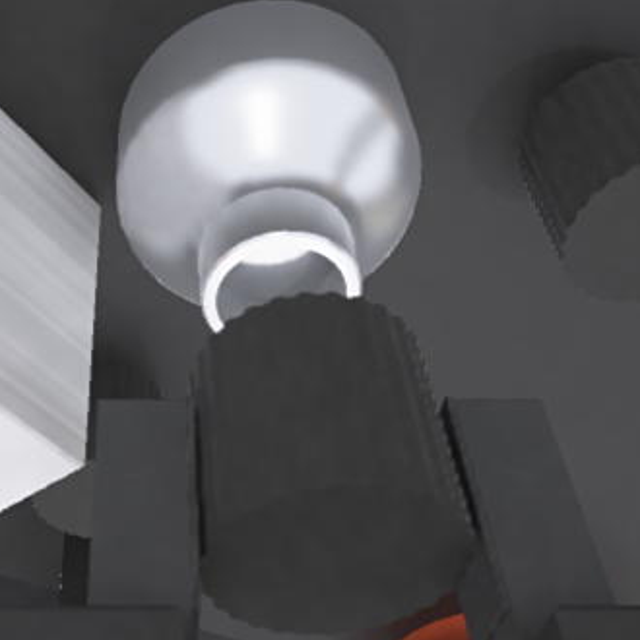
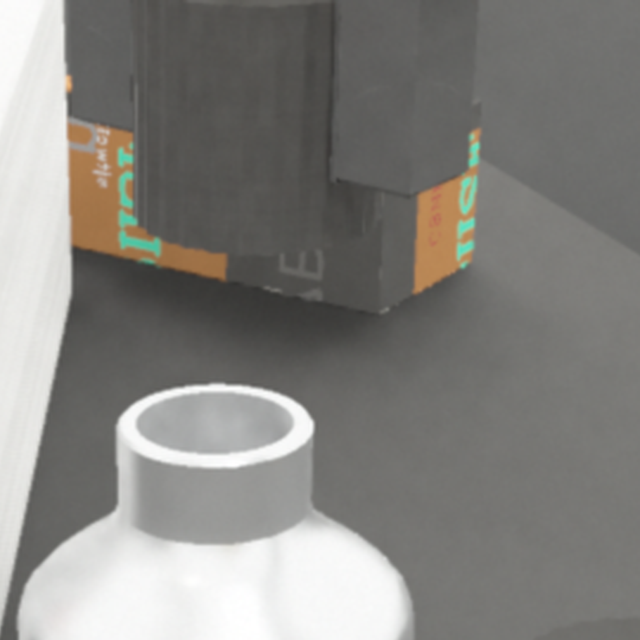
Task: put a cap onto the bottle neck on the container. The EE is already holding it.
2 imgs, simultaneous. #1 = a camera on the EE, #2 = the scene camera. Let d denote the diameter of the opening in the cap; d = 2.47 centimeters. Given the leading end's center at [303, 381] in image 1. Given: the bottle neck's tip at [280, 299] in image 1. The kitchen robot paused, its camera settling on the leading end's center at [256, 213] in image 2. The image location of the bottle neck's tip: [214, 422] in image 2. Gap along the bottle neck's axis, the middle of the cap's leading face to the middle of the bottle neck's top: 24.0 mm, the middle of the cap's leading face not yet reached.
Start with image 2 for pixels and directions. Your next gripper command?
Shift the cap 4.7 mm to the left and 5.6 mm toward the viewer. Then slide it straight on.
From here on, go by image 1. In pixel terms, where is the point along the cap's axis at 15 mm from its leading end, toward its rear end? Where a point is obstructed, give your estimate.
[319, 475]
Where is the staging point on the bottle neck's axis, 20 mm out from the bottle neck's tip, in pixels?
[294, 398]
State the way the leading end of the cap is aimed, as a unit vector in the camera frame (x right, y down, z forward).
[-0.01, -0.76, 0.65]
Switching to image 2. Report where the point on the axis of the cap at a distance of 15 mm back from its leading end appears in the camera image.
[259, 86]
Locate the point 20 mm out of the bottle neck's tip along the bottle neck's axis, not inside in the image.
[215, 263]
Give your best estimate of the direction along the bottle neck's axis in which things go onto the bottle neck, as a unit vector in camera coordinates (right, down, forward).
[0.05, 0.86, 0.51]
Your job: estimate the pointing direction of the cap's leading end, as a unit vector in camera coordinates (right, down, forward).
[0.03, 0.86, 0.51]
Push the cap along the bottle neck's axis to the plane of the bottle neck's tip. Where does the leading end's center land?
[253, 403]
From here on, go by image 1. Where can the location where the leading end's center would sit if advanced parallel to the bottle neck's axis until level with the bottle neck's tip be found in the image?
[286, 259]
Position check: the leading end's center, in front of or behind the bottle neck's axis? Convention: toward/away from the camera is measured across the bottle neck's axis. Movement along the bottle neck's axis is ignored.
in front
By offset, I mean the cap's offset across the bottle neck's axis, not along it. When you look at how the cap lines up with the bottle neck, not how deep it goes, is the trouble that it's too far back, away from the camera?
No
